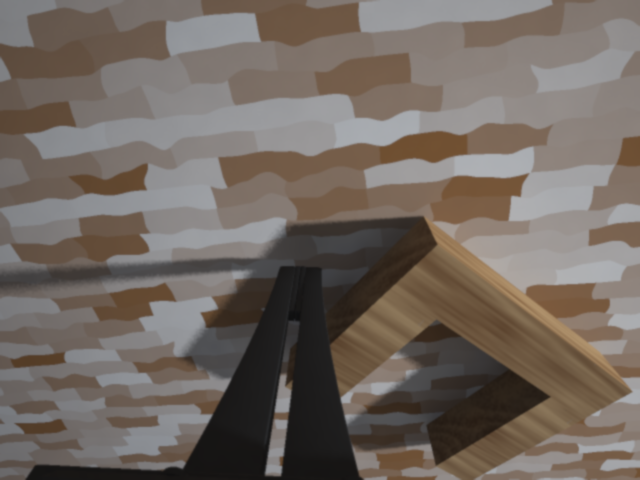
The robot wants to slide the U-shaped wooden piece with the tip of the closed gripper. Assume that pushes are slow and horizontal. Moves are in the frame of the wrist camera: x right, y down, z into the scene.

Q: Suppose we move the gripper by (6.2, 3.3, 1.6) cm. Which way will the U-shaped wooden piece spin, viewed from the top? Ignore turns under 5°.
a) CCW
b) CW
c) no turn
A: c
